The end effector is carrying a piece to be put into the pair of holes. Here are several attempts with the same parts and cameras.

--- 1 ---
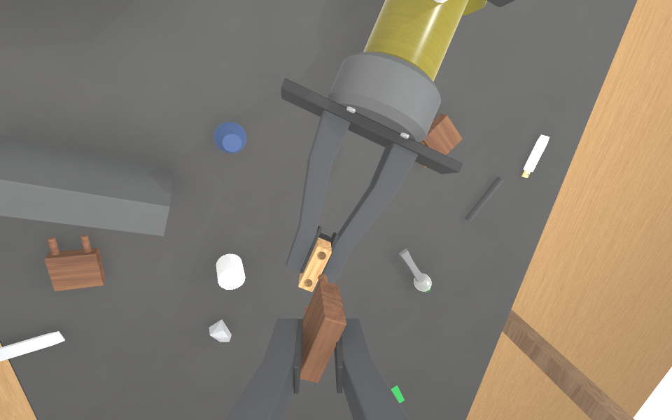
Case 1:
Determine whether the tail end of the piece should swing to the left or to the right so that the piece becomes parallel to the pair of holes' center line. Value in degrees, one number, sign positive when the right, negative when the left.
-4

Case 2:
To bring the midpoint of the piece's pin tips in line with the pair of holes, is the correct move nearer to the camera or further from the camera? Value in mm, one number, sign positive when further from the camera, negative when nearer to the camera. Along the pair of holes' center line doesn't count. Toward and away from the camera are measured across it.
2
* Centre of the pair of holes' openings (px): (314, 269)
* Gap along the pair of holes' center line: 29 mm

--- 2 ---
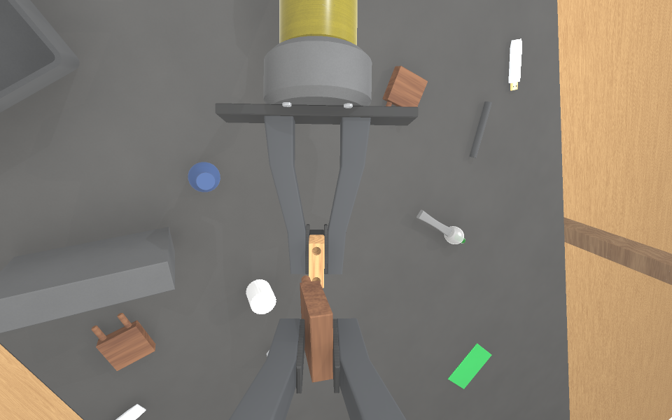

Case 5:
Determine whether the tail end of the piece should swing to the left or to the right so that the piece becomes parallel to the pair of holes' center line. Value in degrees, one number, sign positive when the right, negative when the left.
-11

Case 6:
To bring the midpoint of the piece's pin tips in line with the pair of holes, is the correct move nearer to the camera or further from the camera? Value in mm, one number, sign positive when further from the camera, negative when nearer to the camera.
-2
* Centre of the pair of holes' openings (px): (316, 266)
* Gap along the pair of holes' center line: 30 mm

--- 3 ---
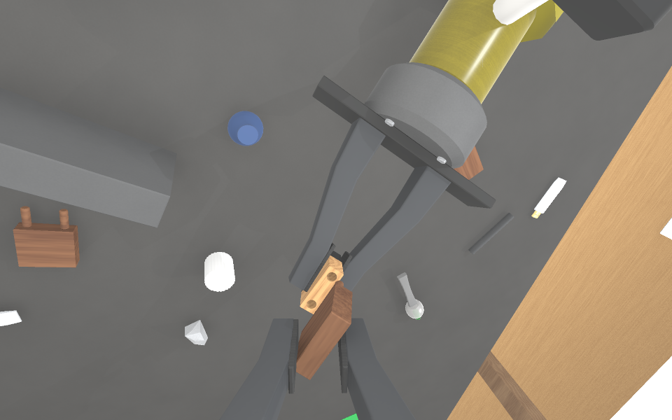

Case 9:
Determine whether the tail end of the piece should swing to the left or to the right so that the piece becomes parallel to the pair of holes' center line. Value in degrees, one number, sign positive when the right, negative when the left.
6

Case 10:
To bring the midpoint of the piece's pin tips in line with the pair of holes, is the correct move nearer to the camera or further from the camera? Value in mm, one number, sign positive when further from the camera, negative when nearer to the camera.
-1
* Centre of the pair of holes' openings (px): (321, 290)
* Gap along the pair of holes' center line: 7 mm

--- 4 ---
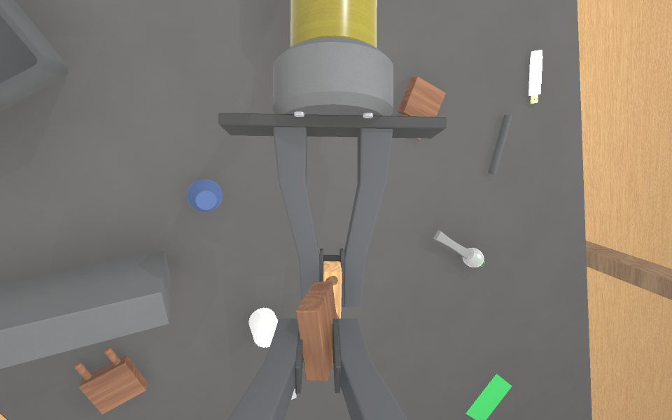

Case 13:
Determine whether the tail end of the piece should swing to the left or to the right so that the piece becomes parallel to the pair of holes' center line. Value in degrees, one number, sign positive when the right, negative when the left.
13

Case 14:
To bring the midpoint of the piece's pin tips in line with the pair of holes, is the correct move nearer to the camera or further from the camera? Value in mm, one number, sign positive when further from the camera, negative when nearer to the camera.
0
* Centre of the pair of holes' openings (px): (332, 298)
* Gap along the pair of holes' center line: 1 mm

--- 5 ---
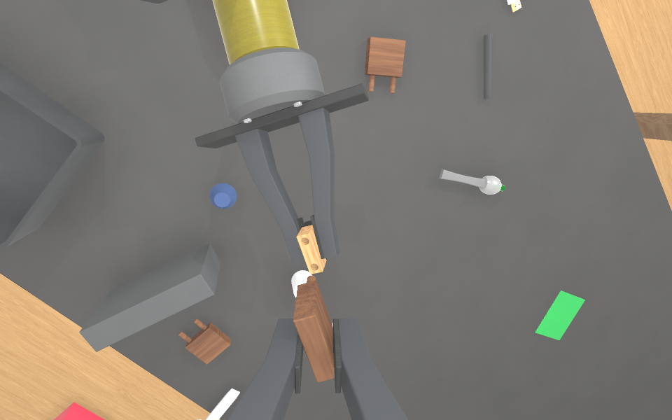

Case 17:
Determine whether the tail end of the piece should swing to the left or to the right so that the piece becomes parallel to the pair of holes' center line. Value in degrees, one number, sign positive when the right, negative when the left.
-8

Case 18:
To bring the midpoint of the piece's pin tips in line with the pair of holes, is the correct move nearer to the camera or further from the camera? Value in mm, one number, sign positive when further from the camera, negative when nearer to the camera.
9
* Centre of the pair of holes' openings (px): (309, 254)
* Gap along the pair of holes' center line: 50 mm

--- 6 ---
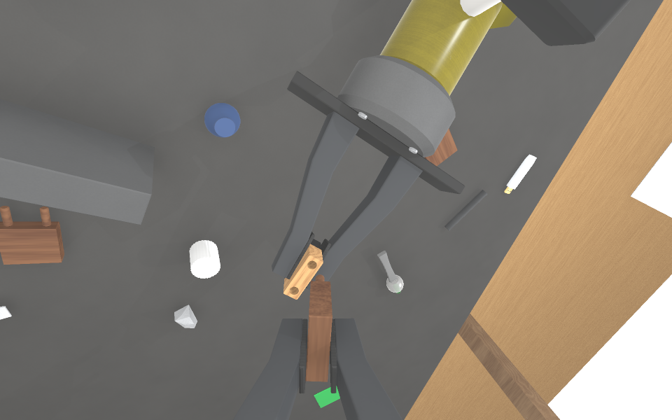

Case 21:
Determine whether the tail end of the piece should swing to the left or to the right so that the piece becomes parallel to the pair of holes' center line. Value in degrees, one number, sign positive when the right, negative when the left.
3

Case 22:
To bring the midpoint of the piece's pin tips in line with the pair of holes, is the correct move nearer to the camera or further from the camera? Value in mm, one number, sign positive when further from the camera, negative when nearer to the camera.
2
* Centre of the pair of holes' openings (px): (302, 278)
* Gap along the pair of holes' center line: 20 mm

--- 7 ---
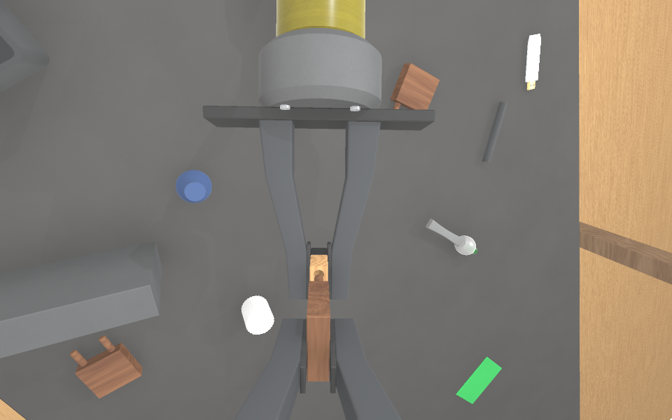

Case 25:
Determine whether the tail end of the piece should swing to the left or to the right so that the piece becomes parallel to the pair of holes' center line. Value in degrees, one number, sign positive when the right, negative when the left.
0

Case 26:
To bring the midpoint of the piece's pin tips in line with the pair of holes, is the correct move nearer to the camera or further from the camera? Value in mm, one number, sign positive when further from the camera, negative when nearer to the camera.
0
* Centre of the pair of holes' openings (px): (318, 291)
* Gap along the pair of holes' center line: 3 mm

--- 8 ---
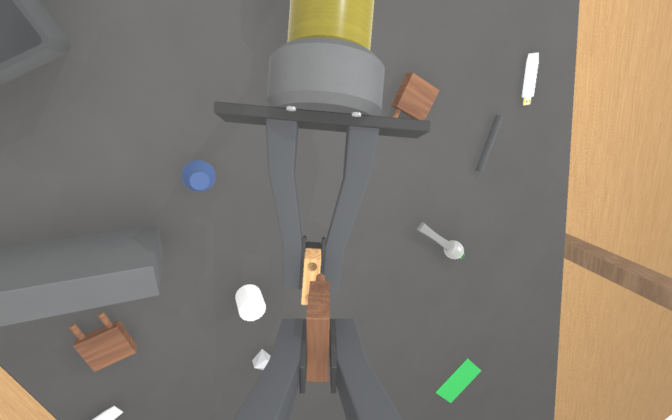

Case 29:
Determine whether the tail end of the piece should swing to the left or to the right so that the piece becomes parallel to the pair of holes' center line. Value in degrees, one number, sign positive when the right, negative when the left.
1

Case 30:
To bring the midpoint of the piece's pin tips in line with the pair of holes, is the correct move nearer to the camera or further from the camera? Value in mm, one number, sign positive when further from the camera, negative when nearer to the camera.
3
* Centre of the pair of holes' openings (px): (310, 282)
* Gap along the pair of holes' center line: 16 mm
